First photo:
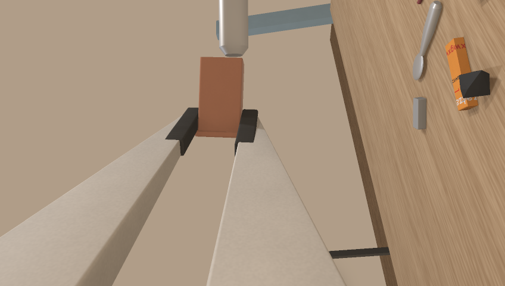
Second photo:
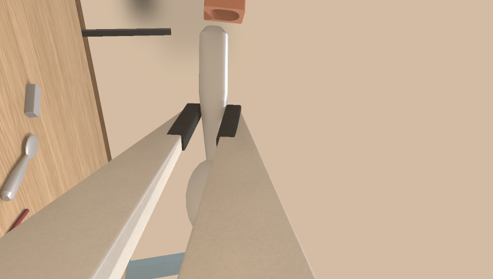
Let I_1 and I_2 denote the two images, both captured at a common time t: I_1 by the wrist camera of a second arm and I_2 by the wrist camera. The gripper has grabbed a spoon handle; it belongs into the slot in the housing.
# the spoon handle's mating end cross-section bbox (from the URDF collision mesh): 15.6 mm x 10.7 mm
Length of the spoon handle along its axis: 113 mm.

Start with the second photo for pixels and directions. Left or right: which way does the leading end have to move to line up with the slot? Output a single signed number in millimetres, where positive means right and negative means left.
5.0
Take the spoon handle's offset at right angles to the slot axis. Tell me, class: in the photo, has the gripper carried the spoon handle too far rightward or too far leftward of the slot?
It has carried it too far leftward.
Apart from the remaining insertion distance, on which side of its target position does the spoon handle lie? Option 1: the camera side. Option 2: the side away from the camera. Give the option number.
2
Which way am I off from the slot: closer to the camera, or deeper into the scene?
Deeper into the scene.
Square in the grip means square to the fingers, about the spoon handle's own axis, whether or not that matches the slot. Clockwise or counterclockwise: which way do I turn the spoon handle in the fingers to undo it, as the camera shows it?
counterclockwise
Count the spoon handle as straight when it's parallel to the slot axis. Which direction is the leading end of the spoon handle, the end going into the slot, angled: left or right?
left
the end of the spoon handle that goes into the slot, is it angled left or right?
left
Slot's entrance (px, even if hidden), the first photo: (223, 61)
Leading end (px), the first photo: (233, 55)
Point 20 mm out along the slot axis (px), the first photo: (224, 22)
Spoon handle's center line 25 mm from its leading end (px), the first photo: (233, 8)
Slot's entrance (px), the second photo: (223, 15)
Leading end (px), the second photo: (213, 28)
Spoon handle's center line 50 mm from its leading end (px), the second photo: (213, 118)
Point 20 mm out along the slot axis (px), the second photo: (222, 52)
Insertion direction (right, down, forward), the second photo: [0.04, -1.00, 0.08]
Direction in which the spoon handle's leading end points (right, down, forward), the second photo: [0.00, -1.00, 0.08]
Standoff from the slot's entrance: 4.7 mm
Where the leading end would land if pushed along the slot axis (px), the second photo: (214, 19)
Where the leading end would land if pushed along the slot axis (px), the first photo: (233, 64)
